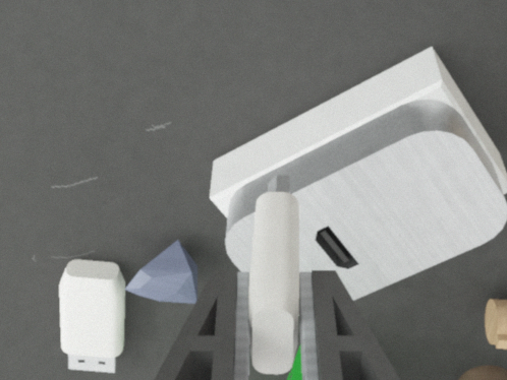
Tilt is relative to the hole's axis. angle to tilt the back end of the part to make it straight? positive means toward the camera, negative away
-4.6°
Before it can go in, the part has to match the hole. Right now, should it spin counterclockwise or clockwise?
counterclockwise
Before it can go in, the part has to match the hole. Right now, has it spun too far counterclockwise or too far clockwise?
clockwise
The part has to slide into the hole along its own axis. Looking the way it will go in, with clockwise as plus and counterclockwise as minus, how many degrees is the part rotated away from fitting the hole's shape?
+33.3°
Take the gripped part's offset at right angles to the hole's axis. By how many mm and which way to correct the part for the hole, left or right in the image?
12 mm right
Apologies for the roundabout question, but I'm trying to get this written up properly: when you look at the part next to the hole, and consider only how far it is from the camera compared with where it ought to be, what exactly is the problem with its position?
It's too close to the camera
